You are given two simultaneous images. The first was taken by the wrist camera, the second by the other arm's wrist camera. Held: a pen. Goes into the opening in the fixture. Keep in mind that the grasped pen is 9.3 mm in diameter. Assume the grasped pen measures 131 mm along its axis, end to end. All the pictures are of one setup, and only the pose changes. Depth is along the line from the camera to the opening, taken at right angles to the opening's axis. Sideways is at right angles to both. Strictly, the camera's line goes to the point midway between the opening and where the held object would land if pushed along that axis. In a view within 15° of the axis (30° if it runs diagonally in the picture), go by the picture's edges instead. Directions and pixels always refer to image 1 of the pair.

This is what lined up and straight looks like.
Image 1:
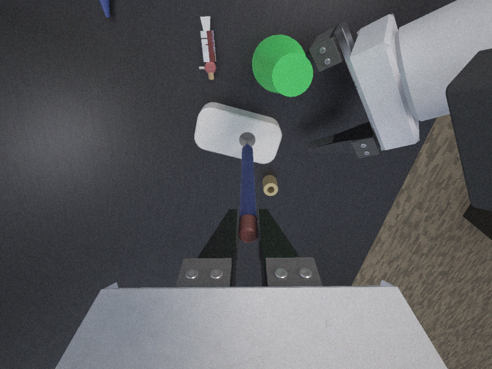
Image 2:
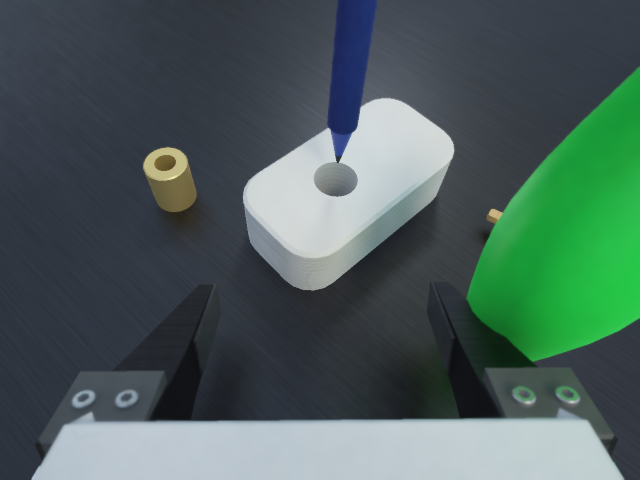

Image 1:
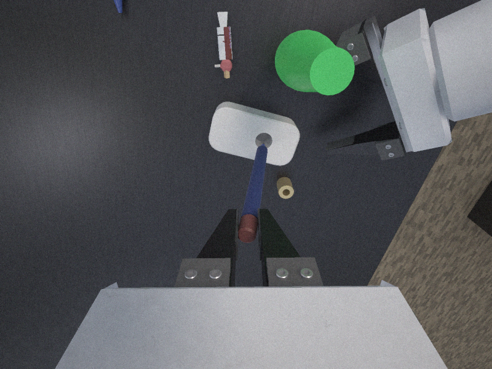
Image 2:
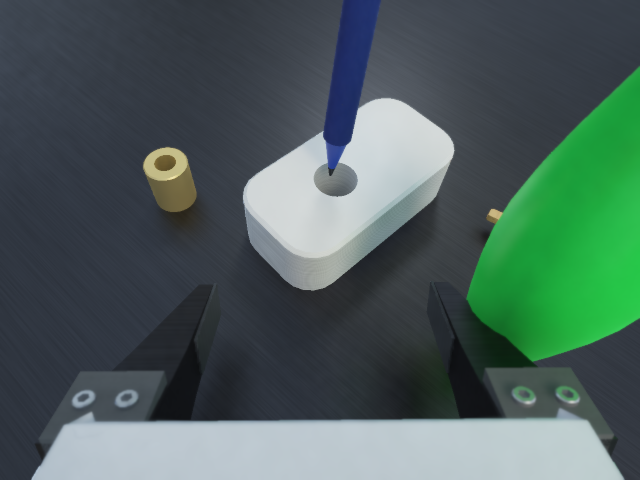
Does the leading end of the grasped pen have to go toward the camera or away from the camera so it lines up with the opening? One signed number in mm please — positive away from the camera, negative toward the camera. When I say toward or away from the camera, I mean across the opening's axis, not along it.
-2.3
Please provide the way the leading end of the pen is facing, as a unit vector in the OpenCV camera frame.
[0.12, -0.47, 0.87]
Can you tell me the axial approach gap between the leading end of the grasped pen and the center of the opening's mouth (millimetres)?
0.2

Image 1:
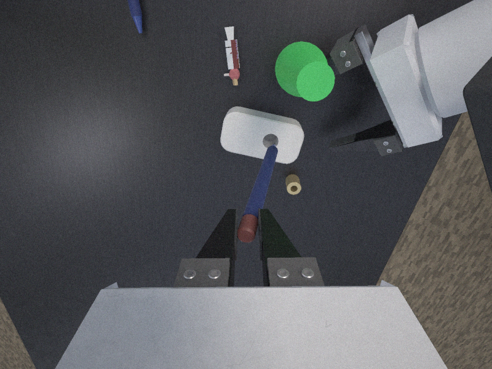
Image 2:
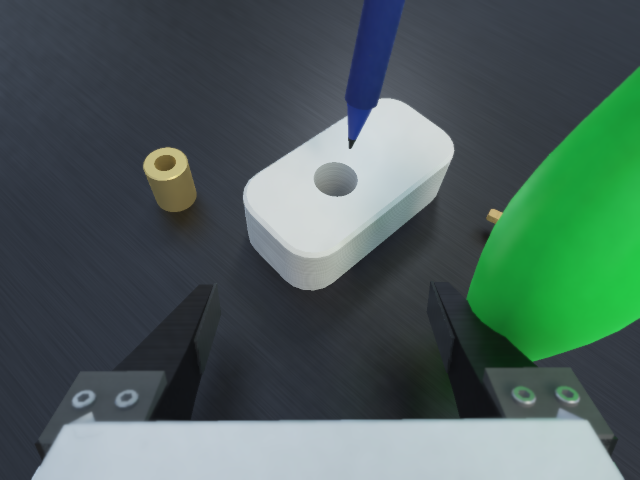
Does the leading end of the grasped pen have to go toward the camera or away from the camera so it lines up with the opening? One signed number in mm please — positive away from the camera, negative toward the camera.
4.8
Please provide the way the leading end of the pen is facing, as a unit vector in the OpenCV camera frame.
[0.20, -0.47, 0.86]
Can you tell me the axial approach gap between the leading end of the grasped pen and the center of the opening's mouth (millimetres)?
21.3

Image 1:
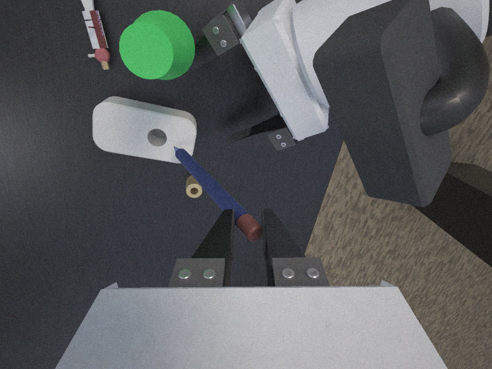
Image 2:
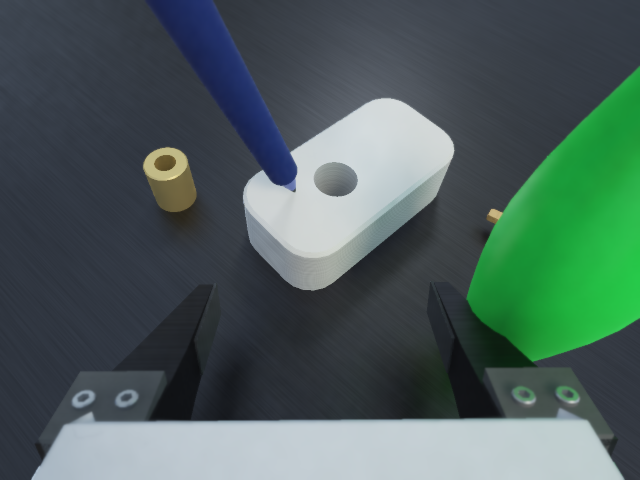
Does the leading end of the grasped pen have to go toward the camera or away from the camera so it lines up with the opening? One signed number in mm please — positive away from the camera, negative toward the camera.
-3.3
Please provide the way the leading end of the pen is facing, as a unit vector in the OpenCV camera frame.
[-0.51, -0.43, 0.75]
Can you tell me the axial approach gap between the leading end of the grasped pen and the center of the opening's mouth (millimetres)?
0.3
